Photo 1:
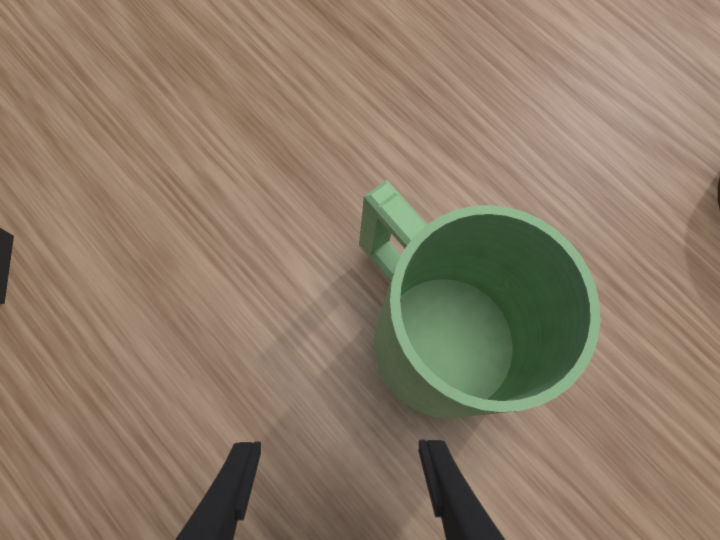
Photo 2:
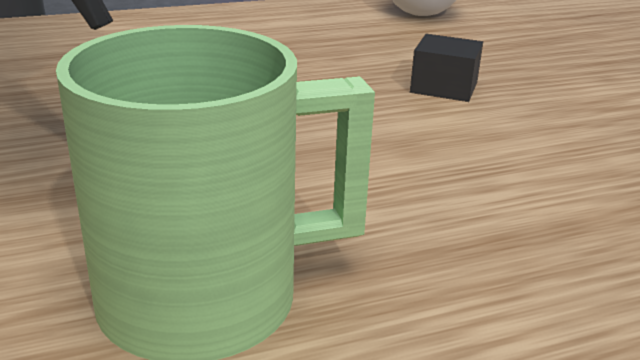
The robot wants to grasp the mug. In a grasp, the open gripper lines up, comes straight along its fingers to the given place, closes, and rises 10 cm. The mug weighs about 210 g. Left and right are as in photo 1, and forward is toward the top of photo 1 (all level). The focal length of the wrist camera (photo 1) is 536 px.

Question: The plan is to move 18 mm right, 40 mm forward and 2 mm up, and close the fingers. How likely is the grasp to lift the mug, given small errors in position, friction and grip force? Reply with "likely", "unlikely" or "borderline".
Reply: borderline
